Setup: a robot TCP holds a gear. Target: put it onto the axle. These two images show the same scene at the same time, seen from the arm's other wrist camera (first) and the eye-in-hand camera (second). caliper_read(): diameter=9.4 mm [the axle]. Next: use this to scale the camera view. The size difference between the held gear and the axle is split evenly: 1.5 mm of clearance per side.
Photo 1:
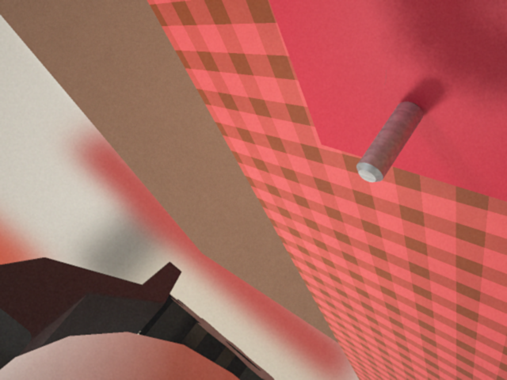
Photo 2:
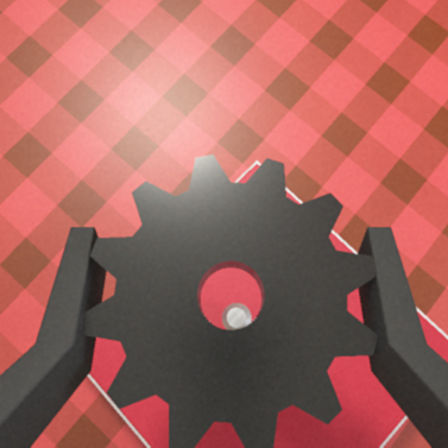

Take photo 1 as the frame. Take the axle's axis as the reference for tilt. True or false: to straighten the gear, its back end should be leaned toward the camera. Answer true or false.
false

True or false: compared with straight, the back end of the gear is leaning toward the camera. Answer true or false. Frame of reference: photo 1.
true

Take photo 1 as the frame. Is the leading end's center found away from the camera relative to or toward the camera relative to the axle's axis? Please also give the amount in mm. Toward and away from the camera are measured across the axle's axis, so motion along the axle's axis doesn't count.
toward, 0.3 mm

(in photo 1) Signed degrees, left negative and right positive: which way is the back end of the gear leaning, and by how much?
-2°

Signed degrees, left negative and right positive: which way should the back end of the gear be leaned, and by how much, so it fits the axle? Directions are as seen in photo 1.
+2°
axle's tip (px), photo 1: [367, 176]
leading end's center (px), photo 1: [243, 355]
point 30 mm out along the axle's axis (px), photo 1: [316, 251]
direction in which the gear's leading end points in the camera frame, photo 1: [0.61, -0.73, 0.32]
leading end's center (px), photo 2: [230, 298]
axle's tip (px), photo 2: [236, 317]
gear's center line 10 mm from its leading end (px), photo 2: [230, 295]
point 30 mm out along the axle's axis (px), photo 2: [232, 311]
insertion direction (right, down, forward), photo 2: [0.04, 0.33, 0.94]
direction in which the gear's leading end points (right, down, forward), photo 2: [0.00, 0.30, 0.95]
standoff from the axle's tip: 65.7 mm
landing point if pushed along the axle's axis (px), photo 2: [239, 317]
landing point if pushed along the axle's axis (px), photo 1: [364, 174]
